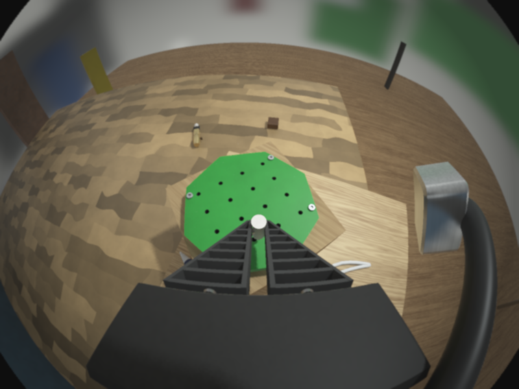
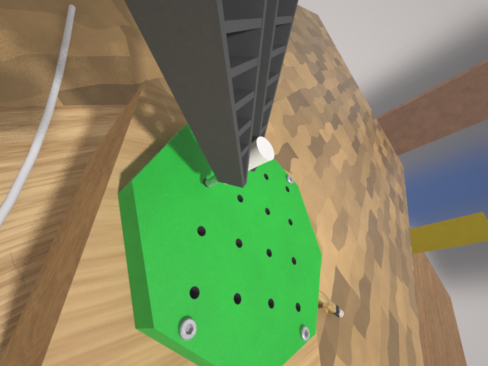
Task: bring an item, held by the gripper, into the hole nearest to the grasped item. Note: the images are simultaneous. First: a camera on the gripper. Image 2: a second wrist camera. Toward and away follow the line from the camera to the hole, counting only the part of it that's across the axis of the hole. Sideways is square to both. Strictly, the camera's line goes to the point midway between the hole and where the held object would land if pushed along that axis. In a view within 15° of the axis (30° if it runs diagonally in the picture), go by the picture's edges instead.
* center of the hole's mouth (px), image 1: (254, 239)
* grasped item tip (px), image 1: (258, 238)
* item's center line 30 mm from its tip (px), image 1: (258, 224)
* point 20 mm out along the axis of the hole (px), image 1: (253, 231)
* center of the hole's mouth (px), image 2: (207, 182)
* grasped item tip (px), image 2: (208, 183)
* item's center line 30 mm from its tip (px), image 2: (256, 153)
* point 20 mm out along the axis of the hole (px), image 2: (235, 165)
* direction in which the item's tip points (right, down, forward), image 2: [-0.69, 0.37, 0.62]
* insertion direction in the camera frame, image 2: [-0.69, 0.37, 0.62]
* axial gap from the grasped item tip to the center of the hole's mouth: 0.0041 m
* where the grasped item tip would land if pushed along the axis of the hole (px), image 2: (203, 186)
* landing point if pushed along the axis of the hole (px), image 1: (258, 239)
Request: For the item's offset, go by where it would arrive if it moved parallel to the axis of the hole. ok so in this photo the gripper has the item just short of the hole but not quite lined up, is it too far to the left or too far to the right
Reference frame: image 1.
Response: too far to the right
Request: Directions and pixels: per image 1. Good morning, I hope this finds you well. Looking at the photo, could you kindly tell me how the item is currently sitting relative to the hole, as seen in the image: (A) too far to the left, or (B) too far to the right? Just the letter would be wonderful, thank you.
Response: B
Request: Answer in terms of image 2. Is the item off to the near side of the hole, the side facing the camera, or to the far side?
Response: near
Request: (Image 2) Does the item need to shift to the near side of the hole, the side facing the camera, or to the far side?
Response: far
